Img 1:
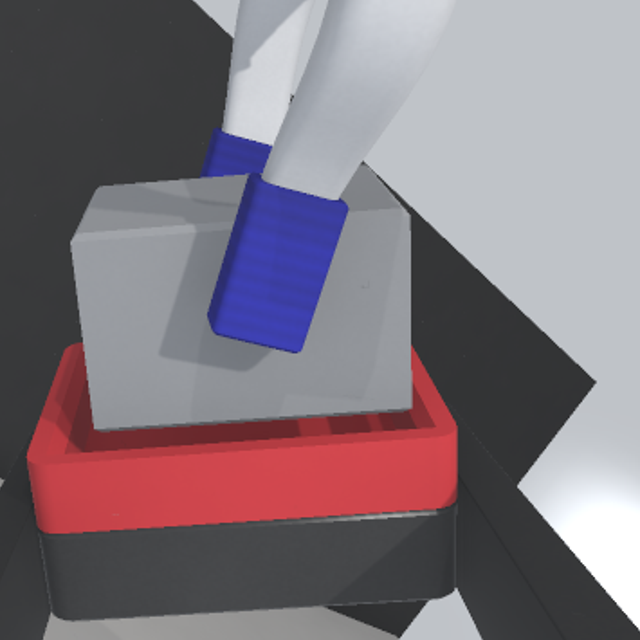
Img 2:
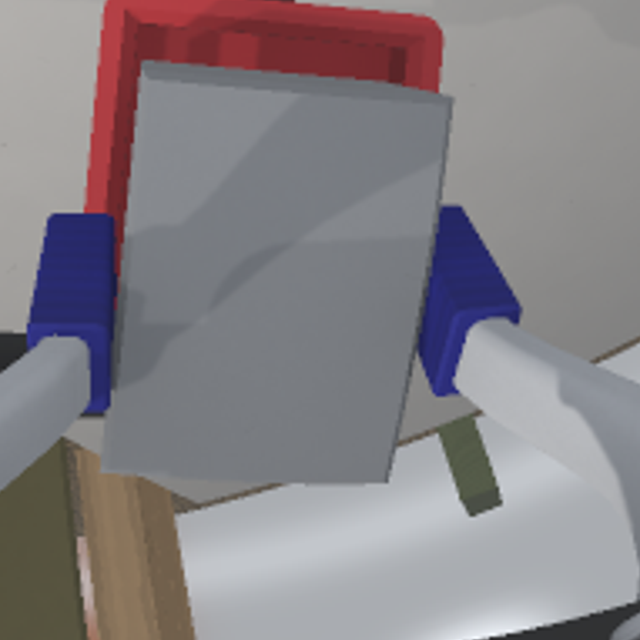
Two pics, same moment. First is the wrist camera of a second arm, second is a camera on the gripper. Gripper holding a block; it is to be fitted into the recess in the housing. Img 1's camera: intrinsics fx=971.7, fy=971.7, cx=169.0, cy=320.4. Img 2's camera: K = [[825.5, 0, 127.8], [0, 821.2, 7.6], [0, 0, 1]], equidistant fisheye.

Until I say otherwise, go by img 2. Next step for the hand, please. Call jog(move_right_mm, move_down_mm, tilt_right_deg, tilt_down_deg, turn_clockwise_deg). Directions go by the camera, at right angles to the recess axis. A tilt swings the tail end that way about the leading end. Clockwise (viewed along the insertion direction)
jog(2.1, -2.0, 0, 0, 0)
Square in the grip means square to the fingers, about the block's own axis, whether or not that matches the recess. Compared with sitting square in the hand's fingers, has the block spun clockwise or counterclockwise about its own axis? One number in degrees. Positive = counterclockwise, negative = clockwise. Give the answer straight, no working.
-6
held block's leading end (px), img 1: (246, 379)
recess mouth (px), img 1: (233, 382)
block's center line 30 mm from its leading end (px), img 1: (235, 205)
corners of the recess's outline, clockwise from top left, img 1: (89, 350), (373, 328), (419, 422), (60, 448)
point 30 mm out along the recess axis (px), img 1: (220, 210)
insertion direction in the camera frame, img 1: [0.09, 0.94, 0.33]
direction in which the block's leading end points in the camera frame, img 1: [0.09, 0.94, 0.33]
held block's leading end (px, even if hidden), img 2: (244, 233)
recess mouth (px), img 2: (258, 218)
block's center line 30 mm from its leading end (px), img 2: (276, 296)
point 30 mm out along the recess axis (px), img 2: (294, 275)
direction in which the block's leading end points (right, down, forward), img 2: [0.02, 0.03, 1.00]
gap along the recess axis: 1 mm
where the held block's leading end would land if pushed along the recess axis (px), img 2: (244, 231)
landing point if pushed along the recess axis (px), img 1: (247, 385)
